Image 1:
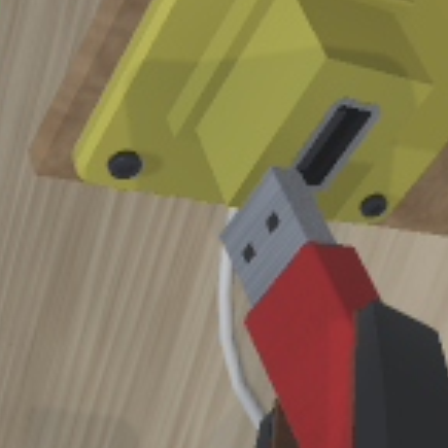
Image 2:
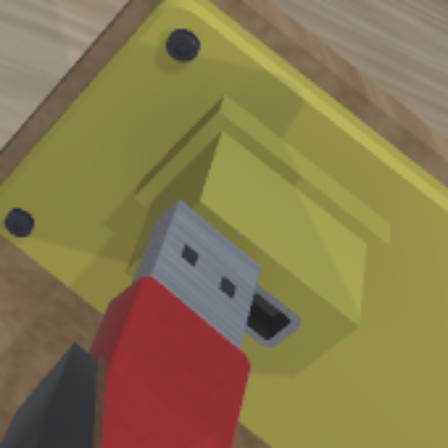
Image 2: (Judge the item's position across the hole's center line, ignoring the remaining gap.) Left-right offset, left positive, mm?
4.9 mm
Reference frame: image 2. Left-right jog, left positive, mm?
-4.9 mm
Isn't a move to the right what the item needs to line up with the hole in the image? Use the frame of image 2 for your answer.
Yes
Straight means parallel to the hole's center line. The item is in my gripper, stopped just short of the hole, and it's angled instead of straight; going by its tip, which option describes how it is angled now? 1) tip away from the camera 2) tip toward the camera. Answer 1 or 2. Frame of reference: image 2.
2
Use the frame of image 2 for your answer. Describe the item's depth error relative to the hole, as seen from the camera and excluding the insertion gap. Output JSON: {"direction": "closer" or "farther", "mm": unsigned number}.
{"direction": "closer", "mm": 9.0}
